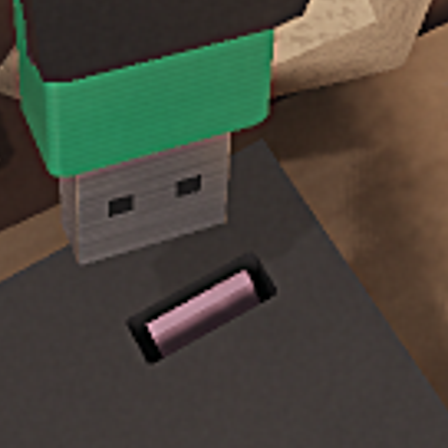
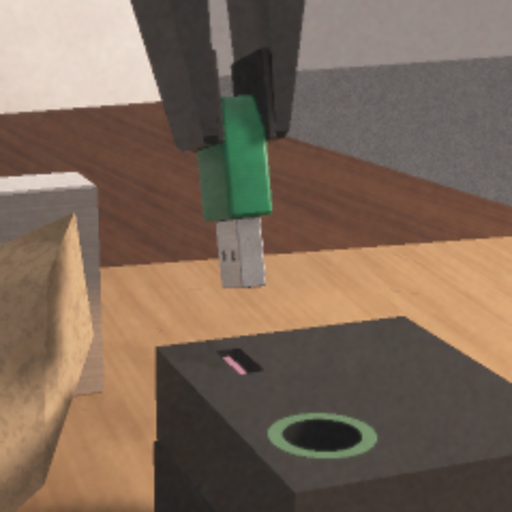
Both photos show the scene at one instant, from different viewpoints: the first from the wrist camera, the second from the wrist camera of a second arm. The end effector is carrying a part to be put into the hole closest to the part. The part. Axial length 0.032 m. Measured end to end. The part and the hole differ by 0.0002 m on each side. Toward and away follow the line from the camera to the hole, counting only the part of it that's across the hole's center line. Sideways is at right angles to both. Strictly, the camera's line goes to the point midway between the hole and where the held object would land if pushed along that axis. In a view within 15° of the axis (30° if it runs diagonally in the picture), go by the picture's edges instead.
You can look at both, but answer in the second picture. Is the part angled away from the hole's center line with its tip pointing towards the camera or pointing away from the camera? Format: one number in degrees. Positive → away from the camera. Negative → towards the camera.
-15
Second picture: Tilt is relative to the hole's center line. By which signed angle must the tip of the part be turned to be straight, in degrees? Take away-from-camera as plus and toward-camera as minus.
+15°
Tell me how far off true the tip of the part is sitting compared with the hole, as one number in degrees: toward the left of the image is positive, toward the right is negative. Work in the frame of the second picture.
-6°
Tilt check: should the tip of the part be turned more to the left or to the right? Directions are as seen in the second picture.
left
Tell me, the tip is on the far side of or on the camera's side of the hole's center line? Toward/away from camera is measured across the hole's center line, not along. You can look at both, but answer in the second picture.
camera's side
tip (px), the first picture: [143, 223]
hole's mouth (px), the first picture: [201, 306]
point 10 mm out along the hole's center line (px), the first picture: [173, 244]
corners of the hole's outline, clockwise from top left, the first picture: [124, 320], [252, 249], [279, 293], [148, 366]
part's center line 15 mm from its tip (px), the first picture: [144, 85]
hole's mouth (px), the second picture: [239, 360]
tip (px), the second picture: [243, 287]
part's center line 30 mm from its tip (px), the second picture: [227, 113]
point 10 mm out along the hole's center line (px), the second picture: [240, 308]
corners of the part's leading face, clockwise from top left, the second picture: [221, 288], [244, 285], [266, 286], [242, 288]
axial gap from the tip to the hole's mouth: 14 mm
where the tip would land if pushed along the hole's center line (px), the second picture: [242, 363]
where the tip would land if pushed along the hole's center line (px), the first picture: [186, 314]
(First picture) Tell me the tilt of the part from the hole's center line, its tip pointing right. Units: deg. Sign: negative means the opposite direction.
-16
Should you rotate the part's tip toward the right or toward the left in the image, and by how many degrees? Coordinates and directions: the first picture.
Toward the right, 16°
